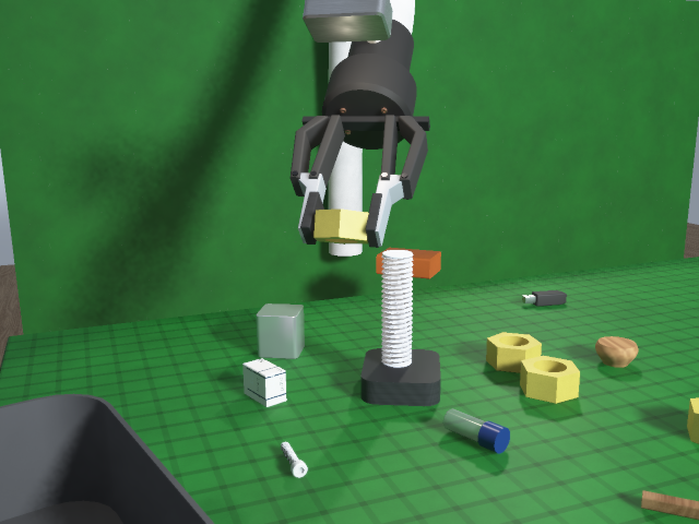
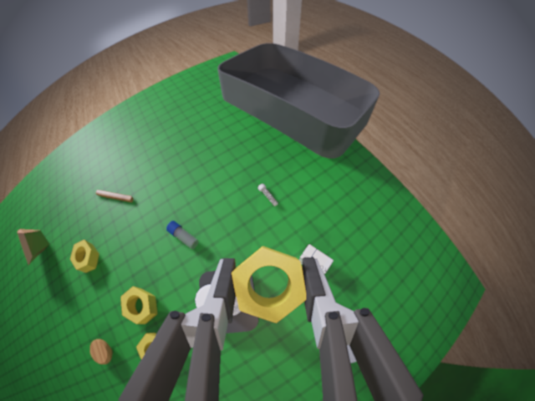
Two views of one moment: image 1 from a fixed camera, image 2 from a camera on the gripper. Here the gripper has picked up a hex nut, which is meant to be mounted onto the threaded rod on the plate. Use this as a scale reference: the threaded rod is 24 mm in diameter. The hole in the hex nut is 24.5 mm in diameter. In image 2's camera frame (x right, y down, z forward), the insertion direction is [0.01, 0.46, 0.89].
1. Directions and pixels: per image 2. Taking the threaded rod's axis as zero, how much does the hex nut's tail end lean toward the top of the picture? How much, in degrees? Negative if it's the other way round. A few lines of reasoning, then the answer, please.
Leading end at (269, 279)
20 mm back along its center line: (269, 286)
If it were straight, that would be at (269, 275)
The difference has a component of 11.0 px toward the bottom of the picture
At about 1.75 px/mm, that's 11.0 / 1.75 = 6.3 mm
Its tail end leans asin(6.3 / 20) = 18° that way, so its leading end points toward the top of the picture
Final answer: -18
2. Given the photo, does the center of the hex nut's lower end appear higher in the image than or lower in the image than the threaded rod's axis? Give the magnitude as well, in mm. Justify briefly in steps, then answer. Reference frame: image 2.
Leading end at (269, 279), threaded rod at (211, 300)
Gap along the axis ≈ 10.3 mm
Pushed straight on, it lands at (269, 281)
Its miss has a component of 20.9 px toward the top of the picture
Scale that way ≈ 1.43 px/mm
Offset = 20.9 / 1.43 = 14.6 mm
Final answer: 14.6 mm higher
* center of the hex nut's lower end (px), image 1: (341, 241)
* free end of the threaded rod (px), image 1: (397, 252)
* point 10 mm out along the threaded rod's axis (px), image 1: (397, 239)
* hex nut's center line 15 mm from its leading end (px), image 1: (342, 220)
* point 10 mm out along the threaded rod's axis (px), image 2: (207, 300)
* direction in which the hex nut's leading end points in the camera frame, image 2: [0.00, 0.16, 0.99]
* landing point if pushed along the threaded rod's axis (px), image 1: (341, 254)
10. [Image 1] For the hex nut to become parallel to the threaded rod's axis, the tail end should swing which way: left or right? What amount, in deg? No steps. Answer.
4° left
